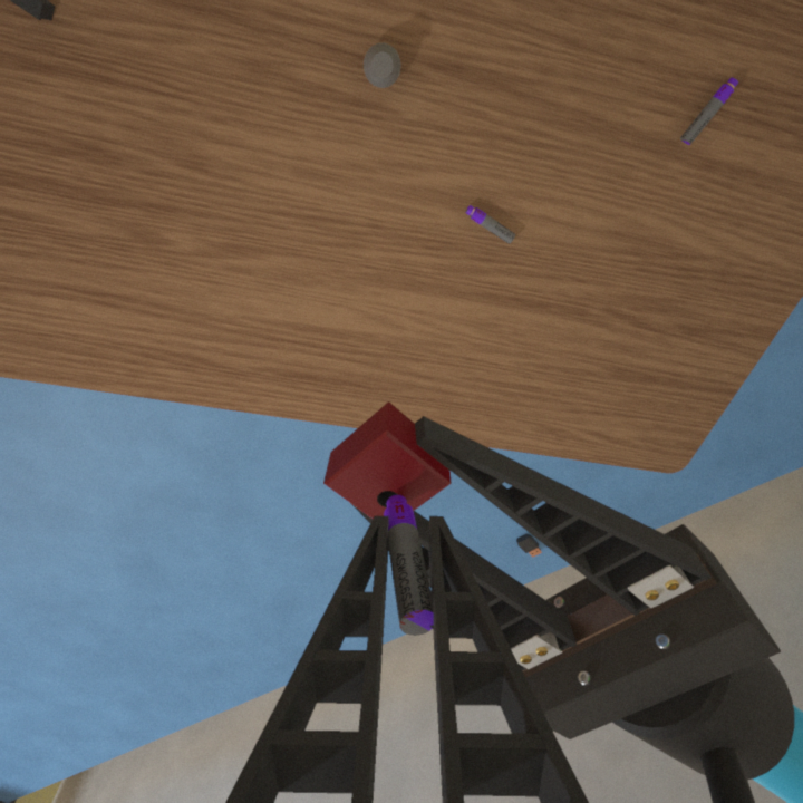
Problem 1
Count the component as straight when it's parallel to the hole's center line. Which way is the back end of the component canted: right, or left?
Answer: It's canted right.

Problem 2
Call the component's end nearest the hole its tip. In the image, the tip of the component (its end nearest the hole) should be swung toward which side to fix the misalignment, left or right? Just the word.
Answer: right

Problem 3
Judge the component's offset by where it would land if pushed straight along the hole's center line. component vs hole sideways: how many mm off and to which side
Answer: 2 mm, right

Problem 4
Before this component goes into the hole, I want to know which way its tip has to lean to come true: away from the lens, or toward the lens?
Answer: Toward the lens

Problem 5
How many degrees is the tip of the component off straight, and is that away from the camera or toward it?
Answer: 3°, away from the camera

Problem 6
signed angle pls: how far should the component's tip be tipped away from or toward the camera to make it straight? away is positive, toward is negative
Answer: -3°
